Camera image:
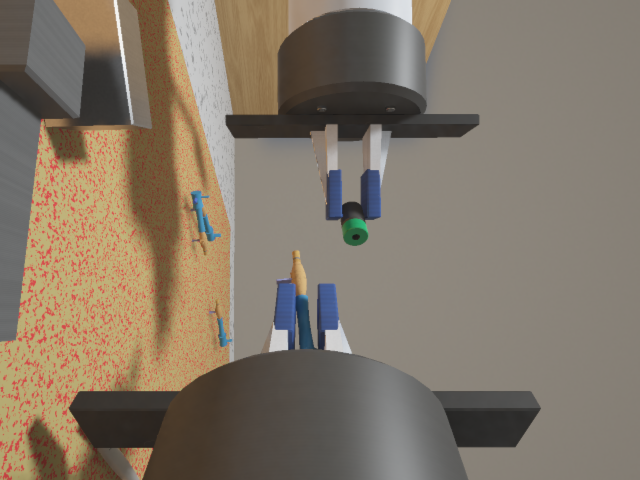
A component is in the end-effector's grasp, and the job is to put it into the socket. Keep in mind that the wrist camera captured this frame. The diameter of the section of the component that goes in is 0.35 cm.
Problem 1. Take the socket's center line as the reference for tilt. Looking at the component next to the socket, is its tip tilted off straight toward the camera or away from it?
Its tip is tilted off toward the camera.
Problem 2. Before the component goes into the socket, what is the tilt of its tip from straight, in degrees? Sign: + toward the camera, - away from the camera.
+11°
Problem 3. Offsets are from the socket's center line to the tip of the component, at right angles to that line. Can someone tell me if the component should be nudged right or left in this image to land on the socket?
It should be nudged right.
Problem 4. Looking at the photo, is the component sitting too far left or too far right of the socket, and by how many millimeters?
Too far left, 30.0 mm
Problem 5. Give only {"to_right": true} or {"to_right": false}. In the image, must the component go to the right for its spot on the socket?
{"to_right": true}
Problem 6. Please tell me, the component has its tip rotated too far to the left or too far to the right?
Too far to the left.
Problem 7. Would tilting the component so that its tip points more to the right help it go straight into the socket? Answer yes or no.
yes
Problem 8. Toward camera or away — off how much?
5.0 mm toward the camera.
